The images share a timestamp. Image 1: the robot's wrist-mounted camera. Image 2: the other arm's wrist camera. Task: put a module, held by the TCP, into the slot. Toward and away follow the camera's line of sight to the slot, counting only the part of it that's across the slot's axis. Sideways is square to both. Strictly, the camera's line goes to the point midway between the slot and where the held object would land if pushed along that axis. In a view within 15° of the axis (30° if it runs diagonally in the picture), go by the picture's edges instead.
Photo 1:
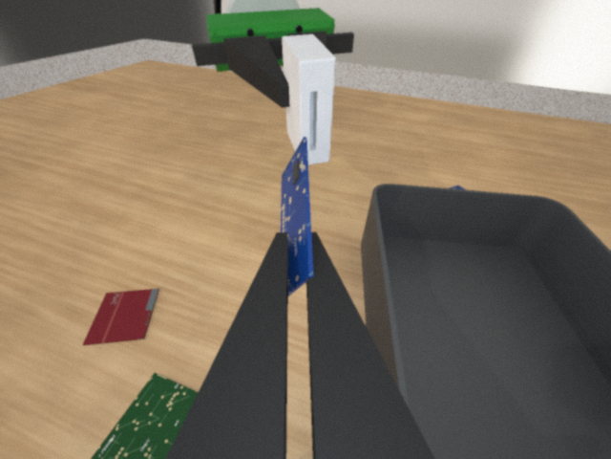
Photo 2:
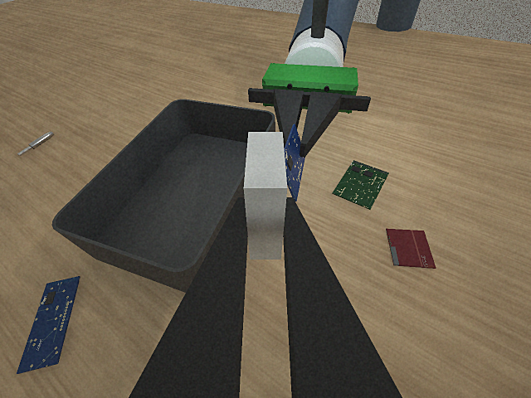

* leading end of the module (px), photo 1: (293, 157)
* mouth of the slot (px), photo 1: (313, 123)
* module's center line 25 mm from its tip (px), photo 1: (293, 198)
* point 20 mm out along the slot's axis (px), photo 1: (325, 145)
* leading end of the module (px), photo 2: (287, 183)
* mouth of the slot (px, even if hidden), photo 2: (268, 175)
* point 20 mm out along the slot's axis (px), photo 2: (268, 152)
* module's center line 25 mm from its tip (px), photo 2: (293, 164)
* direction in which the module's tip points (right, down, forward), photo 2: [-0.21, 0.57, -0.79]
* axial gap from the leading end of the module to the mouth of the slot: 6.7 mm
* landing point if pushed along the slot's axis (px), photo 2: (288, 191)
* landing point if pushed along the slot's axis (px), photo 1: (290, 150)

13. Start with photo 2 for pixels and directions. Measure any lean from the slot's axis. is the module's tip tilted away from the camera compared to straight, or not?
no

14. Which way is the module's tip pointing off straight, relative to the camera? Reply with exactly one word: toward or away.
toward

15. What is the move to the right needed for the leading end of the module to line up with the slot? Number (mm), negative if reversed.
-10.6

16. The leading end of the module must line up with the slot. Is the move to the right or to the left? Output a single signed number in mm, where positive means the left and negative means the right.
10.6

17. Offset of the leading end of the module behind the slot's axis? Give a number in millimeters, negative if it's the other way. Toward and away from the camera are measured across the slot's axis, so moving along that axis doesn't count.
13.5

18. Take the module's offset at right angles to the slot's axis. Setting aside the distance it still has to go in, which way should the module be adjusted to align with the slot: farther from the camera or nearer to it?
Nearer

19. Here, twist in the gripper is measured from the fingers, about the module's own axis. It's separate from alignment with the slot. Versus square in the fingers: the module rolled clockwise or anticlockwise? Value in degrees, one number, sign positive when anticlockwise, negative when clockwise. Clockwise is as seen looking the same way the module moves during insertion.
-24

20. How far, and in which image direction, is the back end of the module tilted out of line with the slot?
11° to the right

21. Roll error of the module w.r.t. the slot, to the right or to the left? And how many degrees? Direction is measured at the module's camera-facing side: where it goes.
24° left

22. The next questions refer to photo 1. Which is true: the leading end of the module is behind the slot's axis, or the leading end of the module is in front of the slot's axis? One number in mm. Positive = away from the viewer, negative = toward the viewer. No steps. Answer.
7.4

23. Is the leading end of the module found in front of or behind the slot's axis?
behind
